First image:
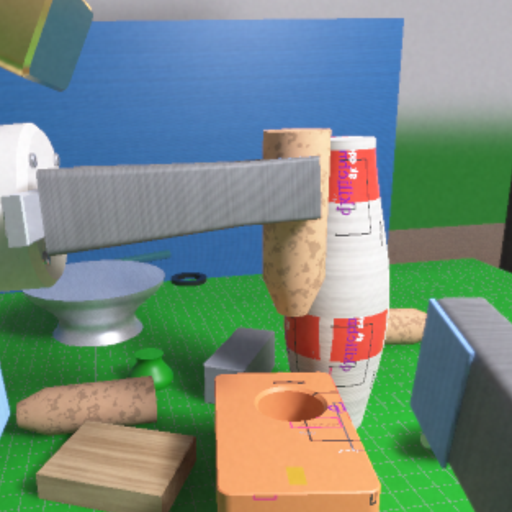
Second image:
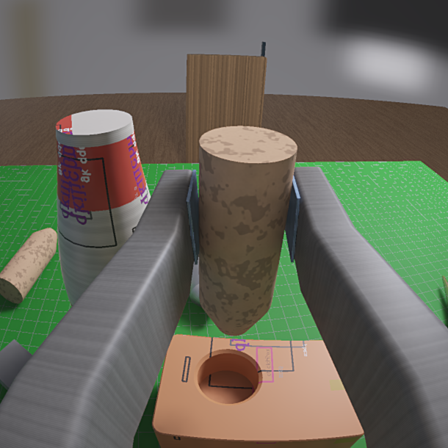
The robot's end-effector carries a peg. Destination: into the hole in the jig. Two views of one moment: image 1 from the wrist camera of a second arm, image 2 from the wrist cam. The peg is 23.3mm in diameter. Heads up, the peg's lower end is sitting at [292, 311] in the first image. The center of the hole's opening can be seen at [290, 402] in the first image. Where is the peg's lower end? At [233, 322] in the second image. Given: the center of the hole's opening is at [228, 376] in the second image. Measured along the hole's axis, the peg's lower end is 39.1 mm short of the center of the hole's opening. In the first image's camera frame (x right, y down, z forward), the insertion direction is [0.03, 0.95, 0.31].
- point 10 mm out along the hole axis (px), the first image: [291, 380]
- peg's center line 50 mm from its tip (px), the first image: [295, 178]
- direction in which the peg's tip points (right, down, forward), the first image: [0.03, 0.95, 0.31]
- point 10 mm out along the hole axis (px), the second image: [229, 364]
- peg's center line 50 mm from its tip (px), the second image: [243, 201]
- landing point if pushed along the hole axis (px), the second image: [228, 376]
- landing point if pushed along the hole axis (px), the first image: [290, 403]

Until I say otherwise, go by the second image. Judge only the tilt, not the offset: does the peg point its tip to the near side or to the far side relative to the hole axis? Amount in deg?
0°
